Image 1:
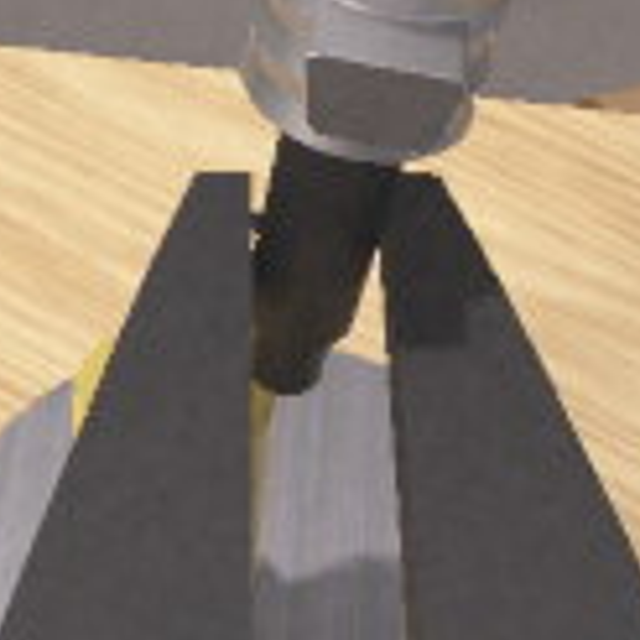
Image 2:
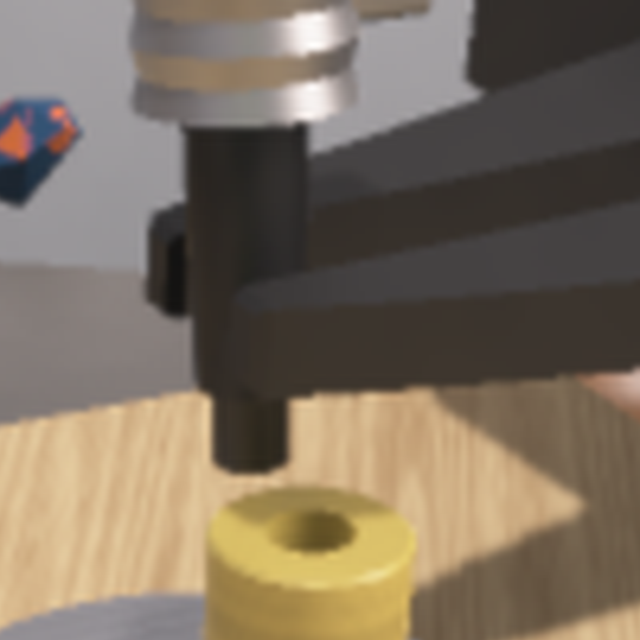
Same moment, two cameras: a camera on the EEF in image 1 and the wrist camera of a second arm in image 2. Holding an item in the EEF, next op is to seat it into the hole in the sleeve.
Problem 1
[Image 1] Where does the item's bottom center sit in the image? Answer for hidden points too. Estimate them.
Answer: [283, 368]
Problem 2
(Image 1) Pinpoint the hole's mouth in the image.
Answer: [175, 387]
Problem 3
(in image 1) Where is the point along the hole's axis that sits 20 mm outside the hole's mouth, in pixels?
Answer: [188, 203]
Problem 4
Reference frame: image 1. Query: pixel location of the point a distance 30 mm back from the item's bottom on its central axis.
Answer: [359, 79]
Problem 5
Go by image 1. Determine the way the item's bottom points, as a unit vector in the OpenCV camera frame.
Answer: [-0.19, 0.74, 0.64]
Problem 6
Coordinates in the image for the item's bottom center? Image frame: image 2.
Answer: [251, 462]
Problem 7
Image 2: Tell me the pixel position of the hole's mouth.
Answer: [310, 531]
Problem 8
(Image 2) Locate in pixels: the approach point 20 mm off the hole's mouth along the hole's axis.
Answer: [324, 296]
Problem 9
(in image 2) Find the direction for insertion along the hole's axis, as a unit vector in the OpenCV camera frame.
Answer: [0.01, 0.83, 0.55]
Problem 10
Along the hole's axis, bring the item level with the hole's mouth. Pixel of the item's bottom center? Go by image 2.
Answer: [250, 487]
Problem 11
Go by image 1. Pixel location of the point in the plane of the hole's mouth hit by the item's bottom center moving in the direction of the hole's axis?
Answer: [280, 388]
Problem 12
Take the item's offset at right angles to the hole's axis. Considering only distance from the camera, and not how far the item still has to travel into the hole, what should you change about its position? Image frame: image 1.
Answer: Move it closer to the camera
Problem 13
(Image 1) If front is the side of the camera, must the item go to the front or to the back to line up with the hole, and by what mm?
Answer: To the front, 1.0 mm.
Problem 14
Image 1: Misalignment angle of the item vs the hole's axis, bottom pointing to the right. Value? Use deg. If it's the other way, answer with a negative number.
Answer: -6
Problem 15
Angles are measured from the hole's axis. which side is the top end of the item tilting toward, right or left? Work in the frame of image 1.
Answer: right
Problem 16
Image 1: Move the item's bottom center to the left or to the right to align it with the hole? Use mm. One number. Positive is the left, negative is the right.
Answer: 8.7
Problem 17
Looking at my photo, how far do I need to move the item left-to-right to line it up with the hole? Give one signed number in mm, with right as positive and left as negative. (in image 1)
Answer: -8.7 mm
